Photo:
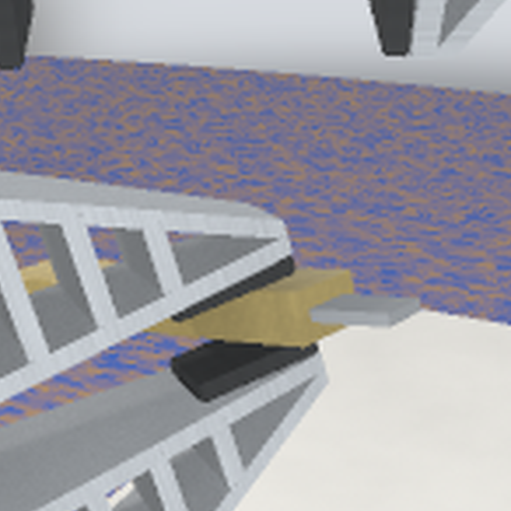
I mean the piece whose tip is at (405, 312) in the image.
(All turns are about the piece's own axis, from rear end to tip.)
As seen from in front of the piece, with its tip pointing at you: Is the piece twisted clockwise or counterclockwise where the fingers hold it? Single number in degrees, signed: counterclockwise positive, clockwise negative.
-12.2
